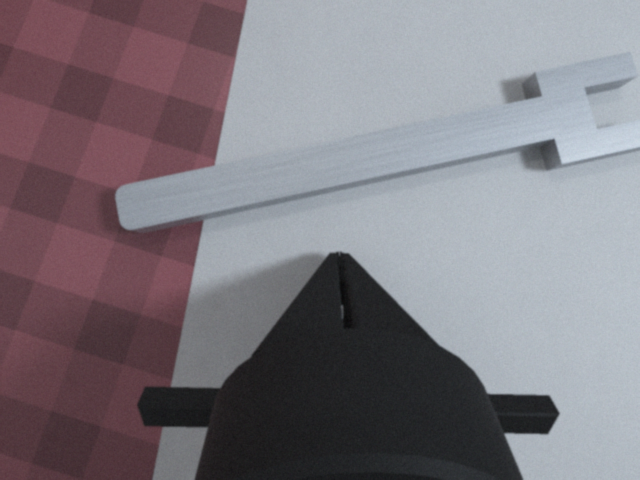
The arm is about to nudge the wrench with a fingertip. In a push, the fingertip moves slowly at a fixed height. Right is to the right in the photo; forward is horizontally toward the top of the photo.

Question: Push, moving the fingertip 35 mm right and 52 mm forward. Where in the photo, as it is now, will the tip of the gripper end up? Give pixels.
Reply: (426, 132)

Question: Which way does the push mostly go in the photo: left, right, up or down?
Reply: up

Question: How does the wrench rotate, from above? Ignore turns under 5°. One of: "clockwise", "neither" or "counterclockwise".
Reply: neither
